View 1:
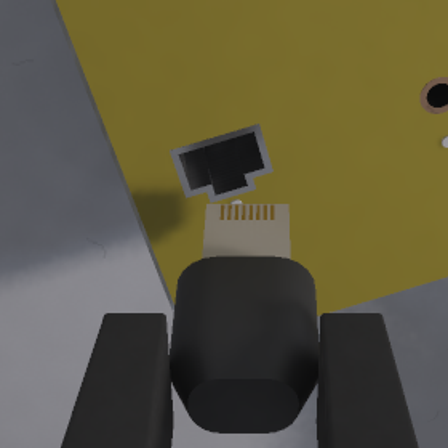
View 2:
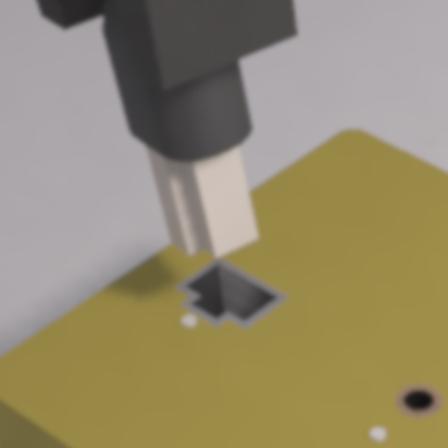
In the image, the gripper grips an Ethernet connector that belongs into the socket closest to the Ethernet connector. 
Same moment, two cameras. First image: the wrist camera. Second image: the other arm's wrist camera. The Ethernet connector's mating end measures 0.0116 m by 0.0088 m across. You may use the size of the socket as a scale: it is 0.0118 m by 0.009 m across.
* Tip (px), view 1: (247, 221)
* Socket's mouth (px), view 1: (222, 161)
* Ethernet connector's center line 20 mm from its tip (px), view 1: (245, 317)
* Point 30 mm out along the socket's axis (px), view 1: (253, 285)
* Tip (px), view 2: (215, 233)
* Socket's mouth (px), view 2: (231, 292)
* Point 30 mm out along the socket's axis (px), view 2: (211, 108)
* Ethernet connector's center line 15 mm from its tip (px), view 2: (191, 131)
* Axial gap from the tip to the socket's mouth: 12.7 mm
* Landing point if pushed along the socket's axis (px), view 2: (223, 306)
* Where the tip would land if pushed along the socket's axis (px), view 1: (235, 174)
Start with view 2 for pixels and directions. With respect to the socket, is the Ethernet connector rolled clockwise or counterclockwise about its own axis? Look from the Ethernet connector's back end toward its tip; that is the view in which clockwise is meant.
Clockwise
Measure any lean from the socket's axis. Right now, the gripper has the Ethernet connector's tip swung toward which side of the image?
Right
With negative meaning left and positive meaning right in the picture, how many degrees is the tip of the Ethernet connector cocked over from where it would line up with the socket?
6°
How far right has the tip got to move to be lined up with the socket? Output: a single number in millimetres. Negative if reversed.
1.3
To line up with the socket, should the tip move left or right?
Right
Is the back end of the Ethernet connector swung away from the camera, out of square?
Yes
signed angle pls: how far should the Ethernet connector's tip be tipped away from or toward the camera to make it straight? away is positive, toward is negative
+8°
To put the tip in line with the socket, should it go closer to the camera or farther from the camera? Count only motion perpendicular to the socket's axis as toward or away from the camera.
Farther
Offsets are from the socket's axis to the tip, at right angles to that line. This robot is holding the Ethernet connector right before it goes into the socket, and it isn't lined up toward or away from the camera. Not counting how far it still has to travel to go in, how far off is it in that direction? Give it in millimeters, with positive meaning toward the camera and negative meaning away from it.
+2.9 mm
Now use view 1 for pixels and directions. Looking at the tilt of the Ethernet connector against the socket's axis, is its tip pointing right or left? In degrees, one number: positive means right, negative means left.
10
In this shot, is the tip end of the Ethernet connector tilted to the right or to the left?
It's tilted to the right.
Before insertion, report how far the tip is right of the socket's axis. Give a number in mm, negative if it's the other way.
1.5
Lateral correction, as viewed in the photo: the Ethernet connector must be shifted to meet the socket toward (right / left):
Left
